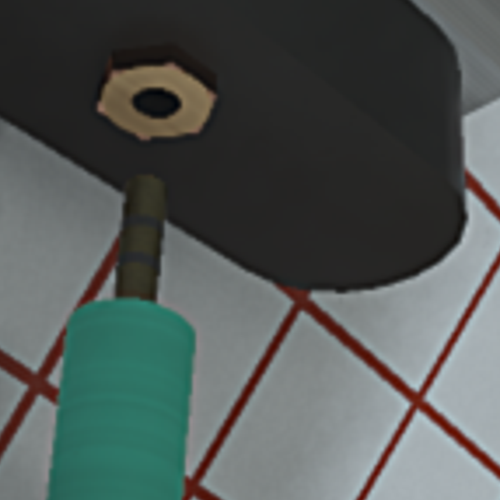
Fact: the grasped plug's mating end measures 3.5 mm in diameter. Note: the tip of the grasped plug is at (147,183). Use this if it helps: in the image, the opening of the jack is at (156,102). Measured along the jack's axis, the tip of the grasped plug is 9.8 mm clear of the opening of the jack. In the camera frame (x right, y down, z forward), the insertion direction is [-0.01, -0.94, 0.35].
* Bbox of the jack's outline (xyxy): [131, 86, 181, 118]
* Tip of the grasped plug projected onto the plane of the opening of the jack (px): (150,84)
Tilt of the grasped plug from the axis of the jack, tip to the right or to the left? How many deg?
3° right
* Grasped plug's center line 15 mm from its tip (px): (130,343)
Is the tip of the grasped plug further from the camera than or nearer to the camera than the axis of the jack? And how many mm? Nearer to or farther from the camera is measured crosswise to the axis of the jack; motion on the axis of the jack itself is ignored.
2.3 mm nearer
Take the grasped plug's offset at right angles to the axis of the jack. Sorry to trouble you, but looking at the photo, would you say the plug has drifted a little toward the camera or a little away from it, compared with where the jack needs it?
toward
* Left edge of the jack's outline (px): (131,101)
